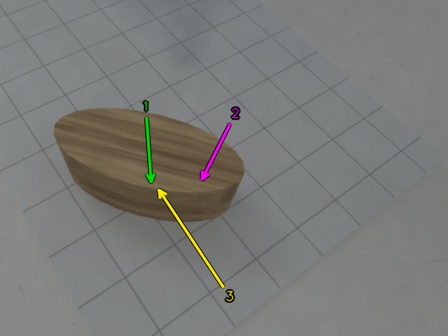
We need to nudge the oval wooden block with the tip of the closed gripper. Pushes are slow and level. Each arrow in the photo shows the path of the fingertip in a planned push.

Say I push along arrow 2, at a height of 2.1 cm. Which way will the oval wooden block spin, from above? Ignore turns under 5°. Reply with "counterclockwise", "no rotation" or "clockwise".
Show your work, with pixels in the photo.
The push goes from [229, 124] to [202, 179].
In the photo, it goes mostly down.
The center of mass is at [148, 166].
The push's line passes right of the center of mass.
Pushing down, right of the center of mass, turns it clockwise.
Answer: clockwise
